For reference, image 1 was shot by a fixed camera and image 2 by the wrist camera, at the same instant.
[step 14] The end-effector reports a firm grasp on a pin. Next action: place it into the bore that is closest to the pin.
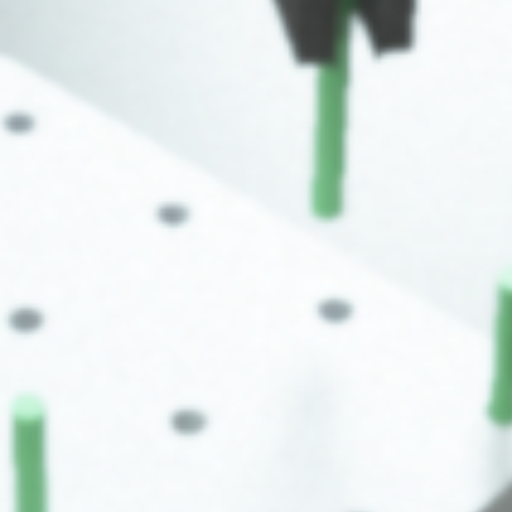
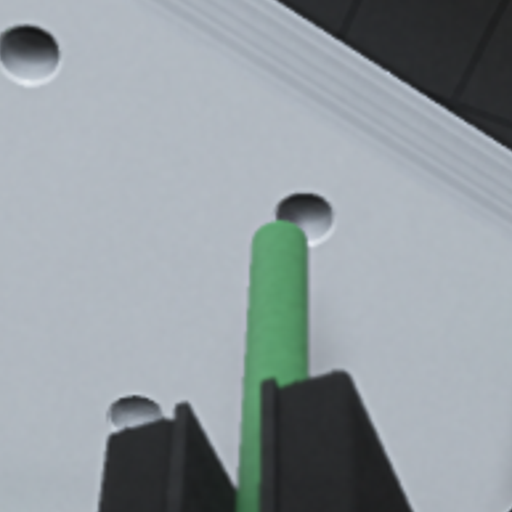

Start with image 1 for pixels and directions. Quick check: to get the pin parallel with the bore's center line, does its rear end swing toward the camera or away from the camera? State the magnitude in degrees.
3.5° toward
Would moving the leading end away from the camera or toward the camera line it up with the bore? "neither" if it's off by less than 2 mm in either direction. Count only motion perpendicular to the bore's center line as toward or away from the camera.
Toward
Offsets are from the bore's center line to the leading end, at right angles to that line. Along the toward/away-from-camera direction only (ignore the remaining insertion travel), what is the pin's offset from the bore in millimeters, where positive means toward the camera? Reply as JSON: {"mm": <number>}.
{"mm": -5.2}
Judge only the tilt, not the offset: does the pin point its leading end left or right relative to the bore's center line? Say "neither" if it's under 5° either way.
neither
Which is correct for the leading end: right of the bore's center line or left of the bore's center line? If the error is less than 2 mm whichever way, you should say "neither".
neither
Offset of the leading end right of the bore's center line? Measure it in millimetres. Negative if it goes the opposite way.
-1.4
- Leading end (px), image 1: (326, 210)
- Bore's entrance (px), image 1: (335, 310)
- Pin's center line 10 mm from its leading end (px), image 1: (330, 143)
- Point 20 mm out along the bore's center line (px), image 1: (339, 183)
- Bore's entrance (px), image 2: (304, 219)
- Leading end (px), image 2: (279, 245)
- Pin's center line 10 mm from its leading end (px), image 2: (278, 319)
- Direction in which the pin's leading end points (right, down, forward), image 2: [0.01, -0.45, 0.89]
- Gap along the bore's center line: 11.3 mm
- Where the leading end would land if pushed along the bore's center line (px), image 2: (282, 167)
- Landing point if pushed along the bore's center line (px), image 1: (324, 281)
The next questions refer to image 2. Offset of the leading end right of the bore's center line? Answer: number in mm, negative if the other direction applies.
-1.9
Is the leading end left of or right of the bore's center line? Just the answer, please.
Left
